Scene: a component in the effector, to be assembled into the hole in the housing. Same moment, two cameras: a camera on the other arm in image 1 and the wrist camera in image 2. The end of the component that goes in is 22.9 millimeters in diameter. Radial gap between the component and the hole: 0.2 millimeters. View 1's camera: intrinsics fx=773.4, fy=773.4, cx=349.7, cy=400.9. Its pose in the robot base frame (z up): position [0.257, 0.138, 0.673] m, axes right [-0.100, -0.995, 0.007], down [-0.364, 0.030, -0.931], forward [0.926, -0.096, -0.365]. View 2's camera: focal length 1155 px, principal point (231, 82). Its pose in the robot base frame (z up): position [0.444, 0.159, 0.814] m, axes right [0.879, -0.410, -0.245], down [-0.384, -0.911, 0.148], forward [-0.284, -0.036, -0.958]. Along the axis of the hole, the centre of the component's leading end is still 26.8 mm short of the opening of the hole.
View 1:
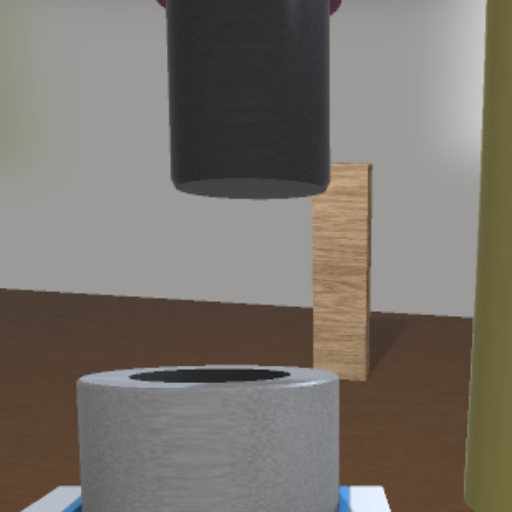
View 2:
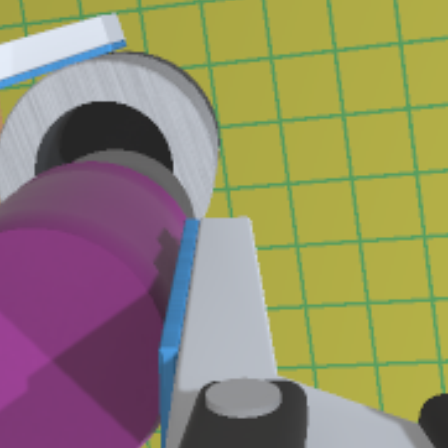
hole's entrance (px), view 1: (211, 375)
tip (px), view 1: (251, 189)
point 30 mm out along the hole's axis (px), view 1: (206, 163)
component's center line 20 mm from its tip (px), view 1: (249, 45)
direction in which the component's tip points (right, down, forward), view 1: [0.00, 0.99, 0.13]
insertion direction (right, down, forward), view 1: [0.00, 0.99, 0.12]
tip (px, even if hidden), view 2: (117, 227)
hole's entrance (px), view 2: (104, 170)
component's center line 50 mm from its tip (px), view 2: (59, 321)
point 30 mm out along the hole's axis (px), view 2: (78, 199)
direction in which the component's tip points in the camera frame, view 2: [0.02, -0.07, 1.00]
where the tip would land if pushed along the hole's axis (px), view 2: (134, 197)
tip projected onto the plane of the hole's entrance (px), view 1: (254, 372)
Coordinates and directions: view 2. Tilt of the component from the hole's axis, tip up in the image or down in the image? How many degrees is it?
up, 0.2°
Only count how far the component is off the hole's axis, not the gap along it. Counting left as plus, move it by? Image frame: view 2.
5.1 mm
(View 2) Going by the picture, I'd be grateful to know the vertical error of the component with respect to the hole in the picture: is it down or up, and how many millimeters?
Down, 4.6 mm
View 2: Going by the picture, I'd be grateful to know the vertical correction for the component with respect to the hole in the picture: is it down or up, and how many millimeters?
Up, 4.6 mm
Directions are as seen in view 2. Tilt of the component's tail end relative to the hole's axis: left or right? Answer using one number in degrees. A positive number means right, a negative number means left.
-0.4
